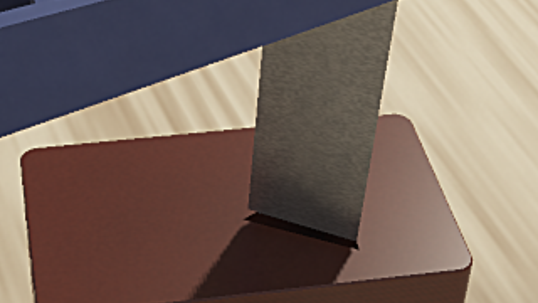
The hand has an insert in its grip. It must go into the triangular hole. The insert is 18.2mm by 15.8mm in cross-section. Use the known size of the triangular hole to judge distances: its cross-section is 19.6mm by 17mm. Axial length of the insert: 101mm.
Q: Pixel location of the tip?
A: (311,202)
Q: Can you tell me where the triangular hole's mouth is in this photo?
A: (311,212)
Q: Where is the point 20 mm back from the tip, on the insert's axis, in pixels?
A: (323,111)
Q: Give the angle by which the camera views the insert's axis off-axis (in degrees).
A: 44
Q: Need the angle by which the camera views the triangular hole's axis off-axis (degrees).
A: 48
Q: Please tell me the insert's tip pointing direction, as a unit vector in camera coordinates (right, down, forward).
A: [-0.05, 0.71, 0.71]
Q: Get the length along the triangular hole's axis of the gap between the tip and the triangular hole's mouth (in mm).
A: 2
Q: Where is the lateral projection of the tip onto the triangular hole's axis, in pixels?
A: (311,203)
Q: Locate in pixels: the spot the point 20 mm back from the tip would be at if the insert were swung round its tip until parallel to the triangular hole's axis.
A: (320,105)
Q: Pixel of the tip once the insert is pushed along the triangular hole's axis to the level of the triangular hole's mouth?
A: (310,211)
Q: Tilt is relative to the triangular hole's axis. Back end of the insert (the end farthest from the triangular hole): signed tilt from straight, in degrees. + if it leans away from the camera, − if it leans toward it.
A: -4°
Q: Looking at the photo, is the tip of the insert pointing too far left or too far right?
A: It's pointing too far left.
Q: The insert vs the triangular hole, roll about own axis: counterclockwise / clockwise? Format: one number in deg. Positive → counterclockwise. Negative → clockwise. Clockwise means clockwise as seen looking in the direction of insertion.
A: 0
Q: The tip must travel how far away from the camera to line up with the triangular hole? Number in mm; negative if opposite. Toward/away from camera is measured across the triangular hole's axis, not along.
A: 0
